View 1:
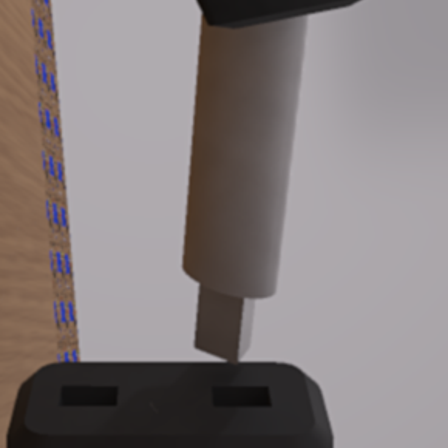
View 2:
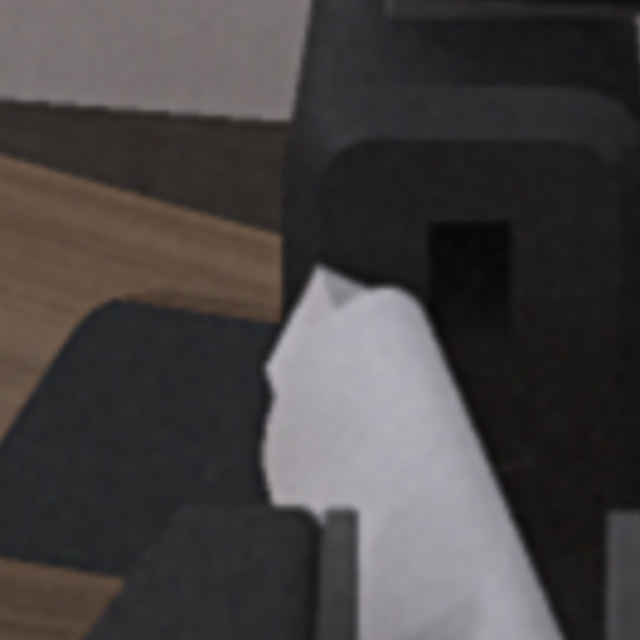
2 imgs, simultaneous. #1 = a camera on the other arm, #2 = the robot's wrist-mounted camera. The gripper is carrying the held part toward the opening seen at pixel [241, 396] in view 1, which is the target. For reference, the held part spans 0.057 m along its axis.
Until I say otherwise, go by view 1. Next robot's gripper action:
Swing the held part's rear end 4 degrees left and 9 degrees farther from the camera, pivoting on its tip. Turn it 28 degrees counterclockwise, as seen from its rear end. Shift the held part 2 mm right and 7 mm closer to the camera. Then guide it straight in.
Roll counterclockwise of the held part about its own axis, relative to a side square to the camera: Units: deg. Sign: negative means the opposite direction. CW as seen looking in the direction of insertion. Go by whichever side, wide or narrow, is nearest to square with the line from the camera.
-22
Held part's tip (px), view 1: [221, 348]
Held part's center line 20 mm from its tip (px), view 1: [236, 198]
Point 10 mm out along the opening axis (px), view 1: [242, 312]
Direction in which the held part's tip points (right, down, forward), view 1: [-0.06, 0.92, 0.38]
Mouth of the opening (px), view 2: [469, 282]
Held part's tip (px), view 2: [323, 329]
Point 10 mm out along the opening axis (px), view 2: [467, 365]
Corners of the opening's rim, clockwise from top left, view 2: [426, 221], [512, 222], [511, 343], [426, 342]
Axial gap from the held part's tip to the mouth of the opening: 2 mm
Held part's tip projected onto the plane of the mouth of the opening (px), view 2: [325, 314]
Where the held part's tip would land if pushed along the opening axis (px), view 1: [221, 363]
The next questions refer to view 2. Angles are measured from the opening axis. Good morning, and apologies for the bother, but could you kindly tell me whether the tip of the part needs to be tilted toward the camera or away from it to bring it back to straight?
Toward
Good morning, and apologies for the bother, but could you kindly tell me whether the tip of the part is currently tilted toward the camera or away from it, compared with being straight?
Away
